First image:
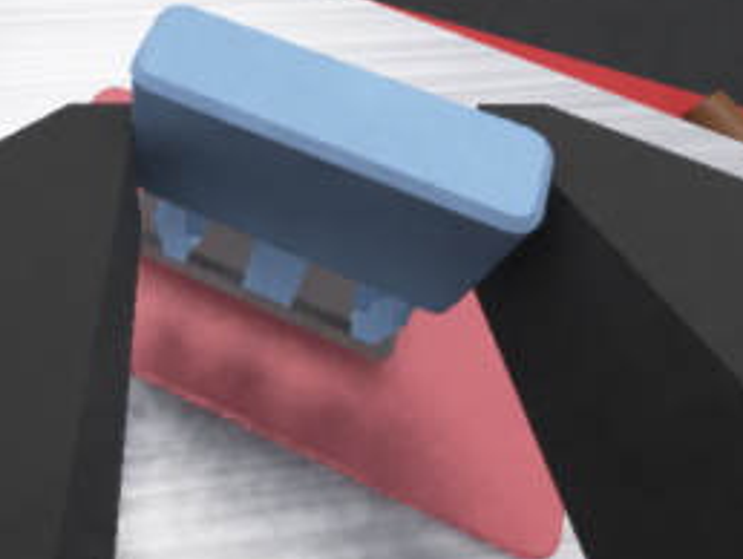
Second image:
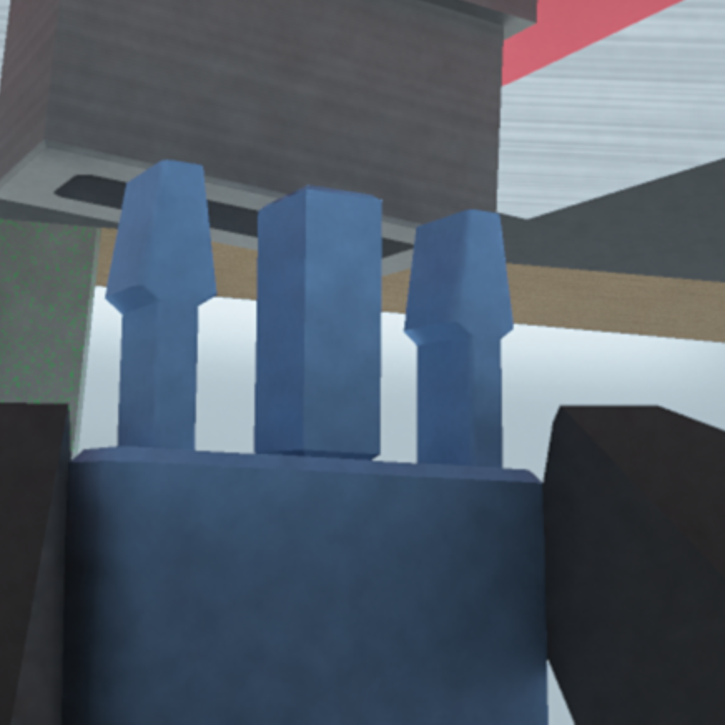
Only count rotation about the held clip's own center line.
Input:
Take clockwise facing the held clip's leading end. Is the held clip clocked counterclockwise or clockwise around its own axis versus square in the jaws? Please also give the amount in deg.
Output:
23° counterclockwise
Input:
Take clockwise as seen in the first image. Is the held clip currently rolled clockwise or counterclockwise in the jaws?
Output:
clockwise
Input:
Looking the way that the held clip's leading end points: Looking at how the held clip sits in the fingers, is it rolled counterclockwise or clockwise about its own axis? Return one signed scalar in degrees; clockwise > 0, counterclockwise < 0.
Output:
23
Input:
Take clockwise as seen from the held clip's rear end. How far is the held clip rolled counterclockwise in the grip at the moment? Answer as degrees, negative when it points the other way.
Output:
-23
